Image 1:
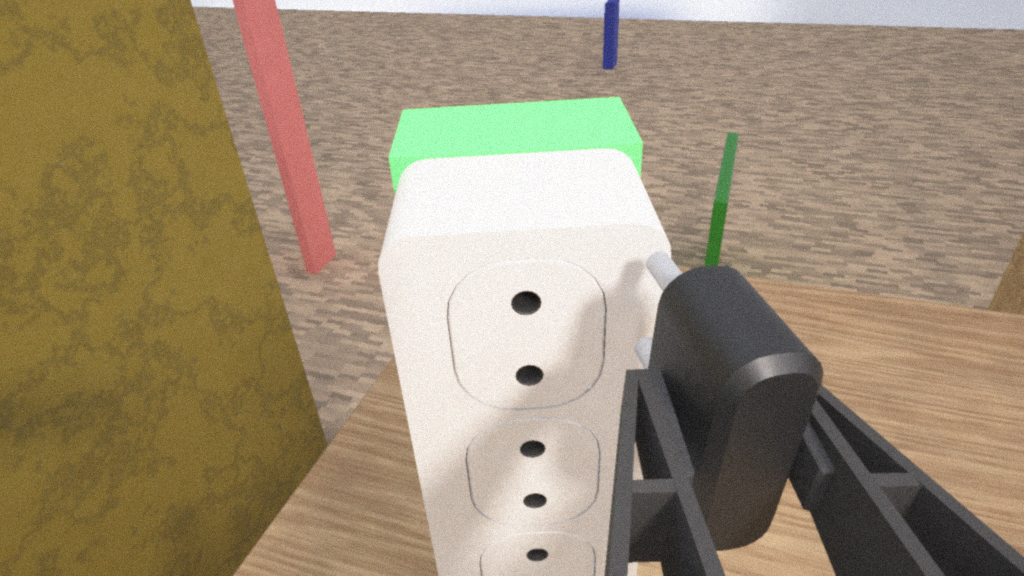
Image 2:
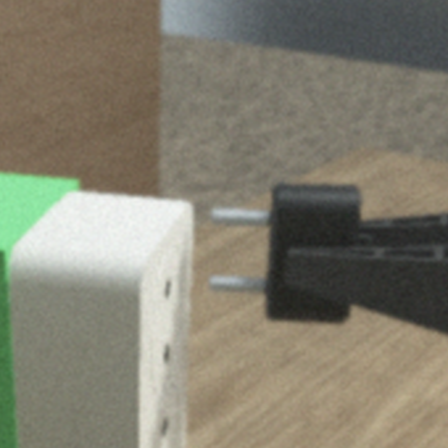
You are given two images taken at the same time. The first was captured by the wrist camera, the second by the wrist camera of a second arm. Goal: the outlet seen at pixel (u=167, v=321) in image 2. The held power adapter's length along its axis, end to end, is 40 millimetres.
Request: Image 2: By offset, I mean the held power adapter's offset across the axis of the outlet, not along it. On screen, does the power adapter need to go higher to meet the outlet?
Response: No
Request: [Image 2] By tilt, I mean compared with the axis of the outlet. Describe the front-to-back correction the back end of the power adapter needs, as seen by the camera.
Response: Leaning toward the camera
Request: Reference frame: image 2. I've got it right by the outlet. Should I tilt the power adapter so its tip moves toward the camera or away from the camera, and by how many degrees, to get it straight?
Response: Tip away from the camera, 8°
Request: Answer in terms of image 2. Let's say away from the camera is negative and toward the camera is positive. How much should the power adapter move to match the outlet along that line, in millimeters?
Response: +16.1 mm
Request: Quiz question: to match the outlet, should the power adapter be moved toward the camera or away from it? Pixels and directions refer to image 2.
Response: Toward it
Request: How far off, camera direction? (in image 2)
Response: 16.1 mm too far from the camera.
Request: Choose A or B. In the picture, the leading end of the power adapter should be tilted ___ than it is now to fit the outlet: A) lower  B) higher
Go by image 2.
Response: B
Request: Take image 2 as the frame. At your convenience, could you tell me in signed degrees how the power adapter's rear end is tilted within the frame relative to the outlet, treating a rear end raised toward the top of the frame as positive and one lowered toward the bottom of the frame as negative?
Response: +4°
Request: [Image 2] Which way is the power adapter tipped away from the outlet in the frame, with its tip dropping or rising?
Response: dropping
